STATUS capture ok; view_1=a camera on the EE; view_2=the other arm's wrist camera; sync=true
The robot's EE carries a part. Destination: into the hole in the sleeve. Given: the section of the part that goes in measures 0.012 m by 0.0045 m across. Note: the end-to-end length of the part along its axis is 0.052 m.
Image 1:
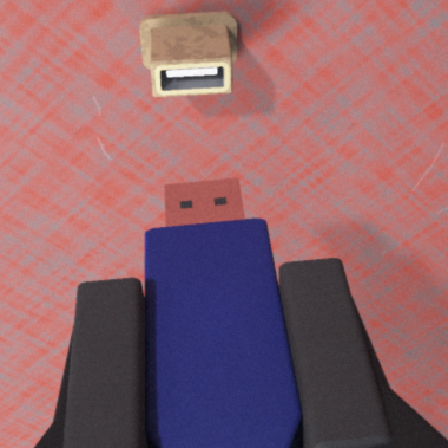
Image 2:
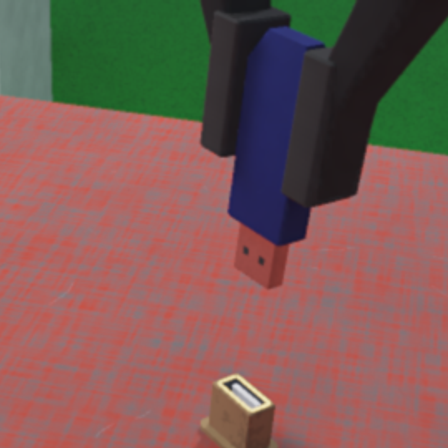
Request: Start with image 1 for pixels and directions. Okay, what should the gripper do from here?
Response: Tilt the part's rear end 3° away from the camera, pivoting on its tip. Twist it 2° clockwise, as seen from its rear end. Then guide it straight in.
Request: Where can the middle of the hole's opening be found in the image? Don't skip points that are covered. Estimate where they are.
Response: [192, 78]
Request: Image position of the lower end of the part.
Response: [202, 191]
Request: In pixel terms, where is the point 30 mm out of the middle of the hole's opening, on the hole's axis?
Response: [201, 180]
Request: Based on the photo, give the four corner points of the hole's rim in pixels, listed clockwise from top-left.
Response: [159, 69], [224, 66], [224, 87], [160, 91]
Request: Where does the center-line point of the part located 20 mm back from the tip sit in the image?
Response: [210, 279]
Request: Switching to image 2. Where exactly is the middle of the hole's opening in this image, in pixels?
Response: [243, 393]
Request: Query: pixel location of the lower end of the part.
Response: [257, 276]
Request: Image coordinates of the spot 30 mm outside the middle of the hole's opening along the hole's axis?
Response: [256, 286]
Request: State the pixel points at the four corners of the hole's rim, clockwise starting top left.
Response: [220, 383], [236, 377], [267, 403], [251, 409]
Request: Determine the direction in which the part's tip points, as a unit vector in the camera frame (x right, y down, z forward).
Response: [-0.09, 0.78, 0.62]
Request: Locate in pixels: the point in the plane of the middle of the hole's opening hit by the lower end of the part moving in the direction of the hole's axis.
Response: [243, 393]
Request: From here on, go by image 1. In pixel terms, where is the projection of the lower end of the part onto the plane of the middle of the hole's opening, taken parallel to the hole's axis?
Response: [192, 78]
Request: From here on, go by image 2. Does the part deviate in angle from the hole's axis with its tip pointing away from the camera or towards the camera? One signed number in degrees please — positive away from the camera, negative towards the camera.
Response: -2
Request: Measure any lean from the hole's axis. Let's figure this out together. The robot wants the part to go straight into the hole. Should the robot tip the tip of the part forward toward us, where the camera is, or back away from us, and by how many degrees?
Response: Back away from us, 2 degrees.
